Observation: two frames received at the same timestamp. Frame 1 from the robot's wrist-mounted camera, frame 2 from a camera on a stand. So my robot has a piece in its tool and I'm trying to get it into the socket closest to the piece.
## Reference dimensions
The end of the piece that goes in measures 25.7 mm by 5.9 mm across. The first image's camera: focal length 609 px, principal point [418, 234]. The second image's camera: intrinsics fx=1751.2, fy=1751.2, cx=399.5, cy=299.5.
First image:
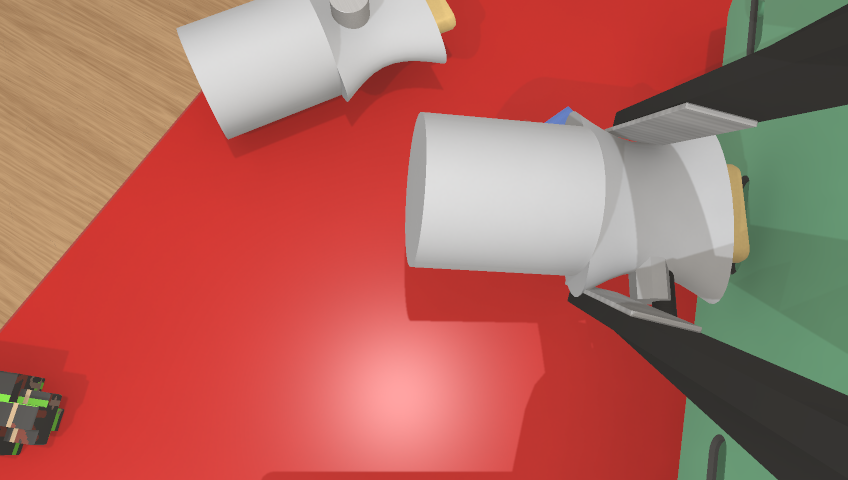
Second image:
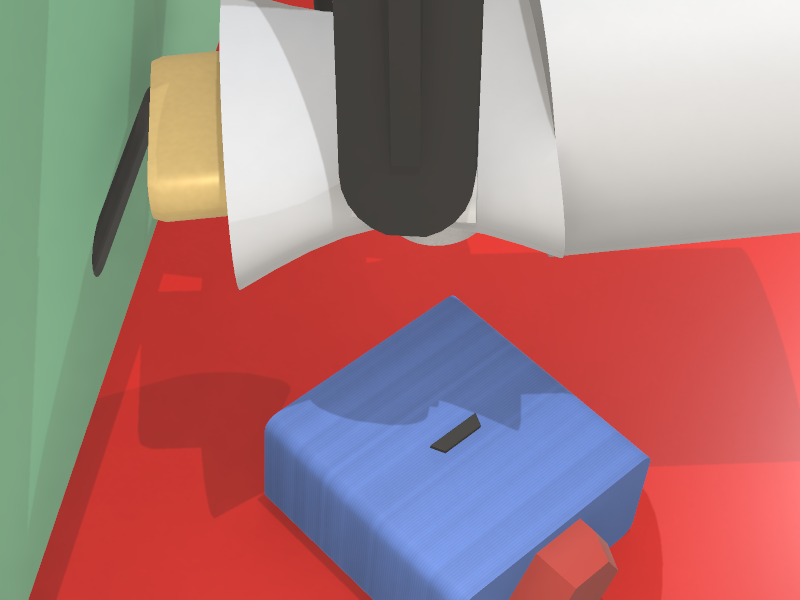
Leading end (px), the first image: [737, 213]
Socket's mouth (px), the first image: [737, 223]
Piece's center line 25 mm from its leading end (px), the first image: [644, 206]
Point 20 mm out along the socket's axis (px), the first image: [662, 205]
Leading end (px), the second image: [153, 137]
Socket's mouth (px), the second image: [124, 178]
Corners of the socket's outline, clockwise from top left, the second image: [150, 85], [153, 123], [97, 278], [93, 239]
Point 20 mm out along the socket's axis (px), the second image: [295, 204]
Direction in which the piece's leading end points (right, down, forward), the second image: [-1.00, 0.10, -0.01]
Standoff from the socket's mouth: 4 mm
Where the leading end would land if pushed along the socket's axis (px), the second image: [122, 132]
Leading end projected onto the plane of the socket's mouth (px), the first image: [751, 216]
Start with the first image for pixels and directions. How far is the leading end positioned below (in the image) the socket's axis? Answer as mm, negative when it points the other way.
-3
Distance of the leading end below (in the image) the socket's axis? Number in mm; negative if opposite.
-3
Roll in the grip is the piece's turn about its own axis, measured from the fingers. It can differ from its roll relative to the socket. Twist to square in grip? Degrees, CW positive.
+19°
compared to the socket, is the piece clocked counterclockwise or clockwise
clockwise
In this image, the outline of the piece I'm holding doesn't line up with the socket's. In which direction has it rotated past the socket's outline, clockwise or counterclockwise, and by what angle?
Clockwise, 3°.
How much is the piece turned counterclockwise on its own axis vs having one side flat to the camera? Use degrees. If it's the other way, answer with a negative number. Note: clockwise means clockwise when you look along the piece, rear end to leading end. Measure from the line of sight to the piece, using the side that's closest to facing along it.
+19
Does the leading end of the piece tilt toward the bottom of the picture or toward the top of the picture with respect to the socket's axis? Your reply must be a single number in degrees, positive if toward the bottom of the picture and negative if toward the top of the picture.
-9
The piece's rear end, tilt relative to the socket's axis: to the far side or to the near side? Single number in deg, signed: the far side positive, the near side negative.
-12
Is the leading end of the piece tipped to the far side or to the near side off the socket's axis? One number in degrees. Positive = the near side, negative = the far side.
-12
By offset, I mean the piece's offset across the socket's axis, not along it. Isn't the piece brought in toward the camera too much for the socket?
Yes
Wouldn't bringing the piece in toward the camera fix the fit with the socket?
No
